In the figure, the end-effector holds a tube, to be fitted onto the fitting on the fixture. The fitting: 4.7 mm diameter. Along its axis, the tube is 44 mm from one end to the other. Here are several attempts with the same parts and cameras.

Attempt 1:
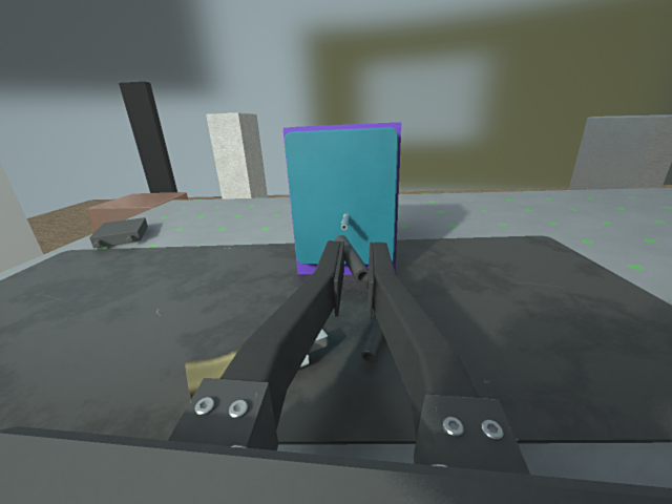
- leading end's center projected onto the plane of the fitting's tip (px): (342, 232)

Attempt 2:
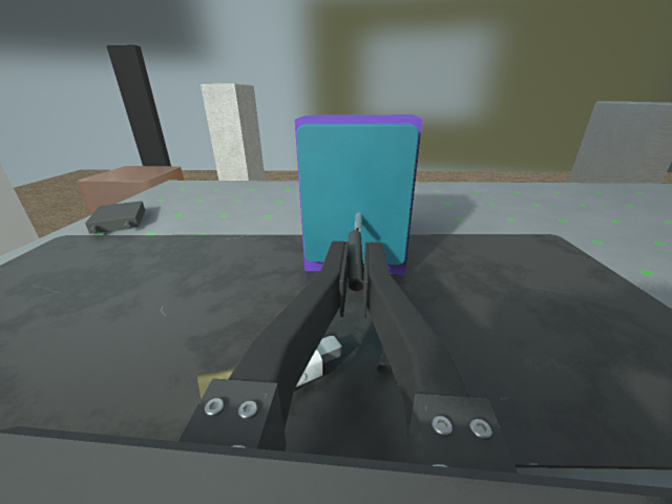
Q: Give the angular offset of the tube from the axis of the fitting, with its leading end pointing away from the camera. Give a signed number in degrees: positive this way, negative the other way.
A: -6
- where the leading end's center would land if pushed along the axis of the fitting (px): (355, 230)

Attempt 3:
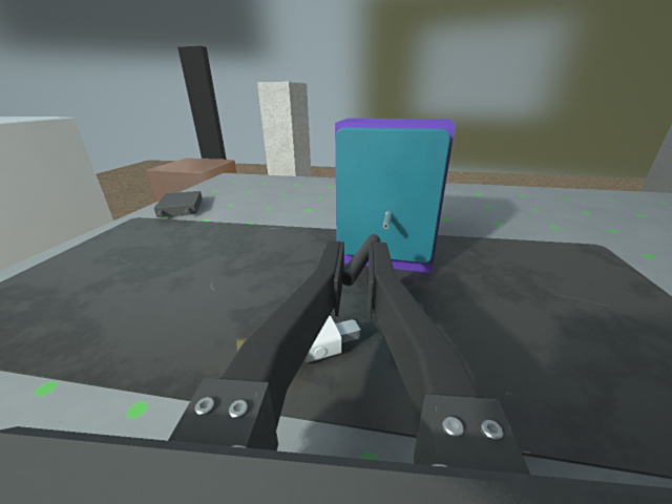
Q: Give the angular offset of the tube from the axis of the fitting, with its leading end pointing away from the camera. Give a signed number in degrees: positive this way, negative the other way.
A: -2
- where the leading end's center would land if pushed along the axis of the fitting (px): (379, 223)

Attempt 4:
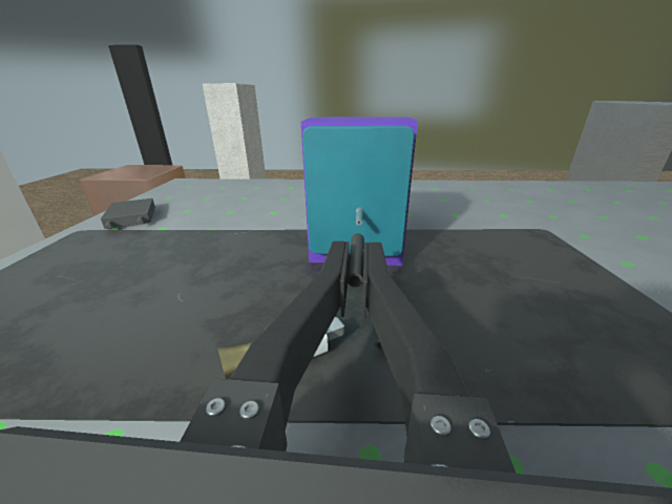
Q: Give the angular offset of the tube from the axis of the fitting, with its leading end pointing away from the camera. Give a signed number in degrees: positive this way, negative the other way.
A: 0
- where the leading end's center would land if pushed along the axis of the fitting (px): (358, 222)

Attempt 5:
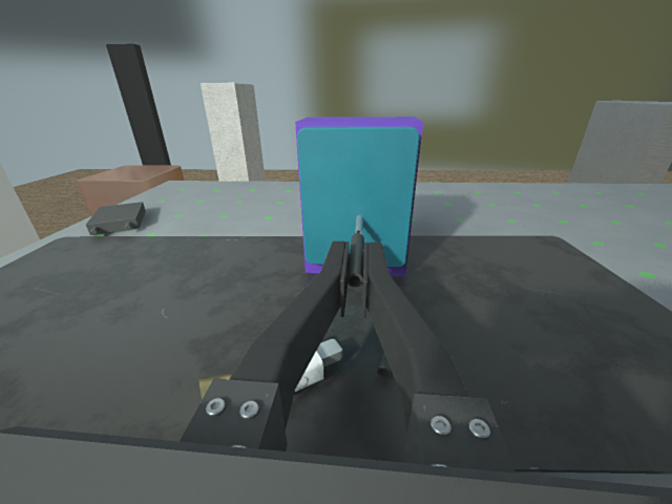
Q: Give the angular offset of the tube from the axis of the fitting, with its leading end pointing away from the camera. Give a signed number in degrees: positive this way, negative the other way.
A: 0
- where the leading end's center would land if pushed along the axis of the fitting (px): (358, 234)

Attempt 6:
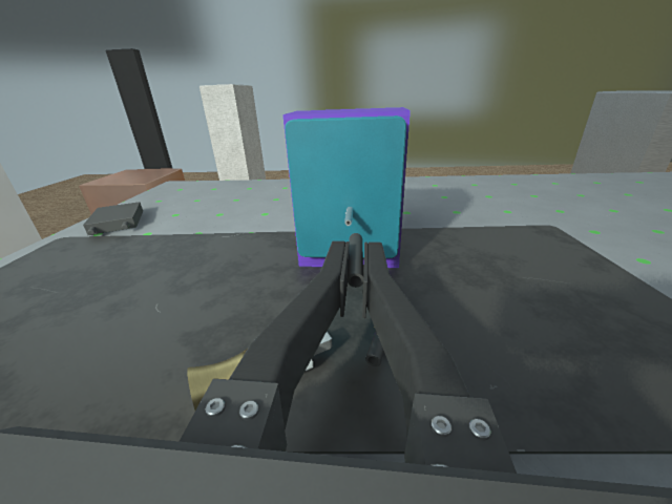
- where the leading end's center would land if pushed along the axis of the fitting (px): (356, 232)

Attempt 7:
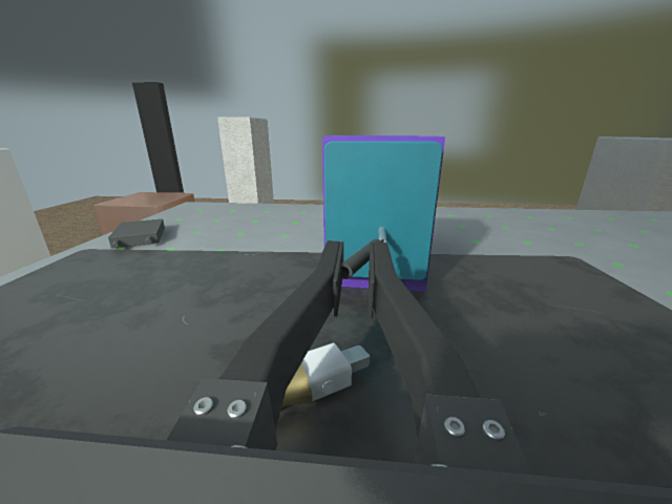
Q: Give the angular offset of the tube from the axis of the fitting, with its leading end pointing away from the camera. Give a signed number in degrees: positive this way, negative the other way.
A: +5
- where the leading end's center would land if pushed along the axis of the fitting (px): (376, 239)

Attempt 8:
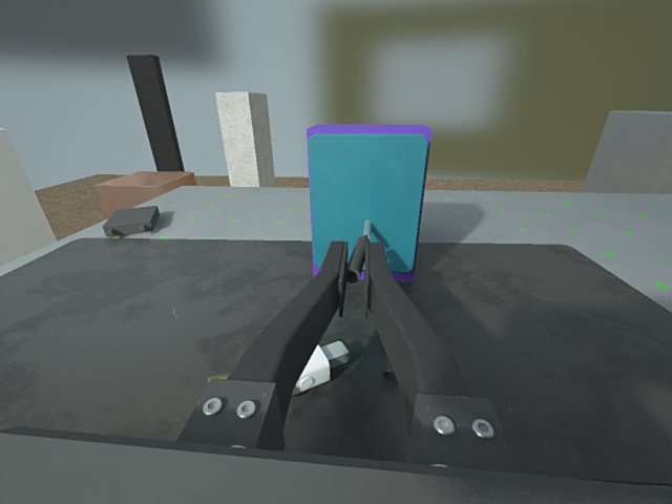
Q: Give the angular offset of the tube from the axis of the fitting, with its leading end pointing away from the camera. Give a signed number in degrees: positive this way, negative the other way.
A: +3
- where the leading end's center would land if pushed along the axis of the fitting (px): (364, 236)
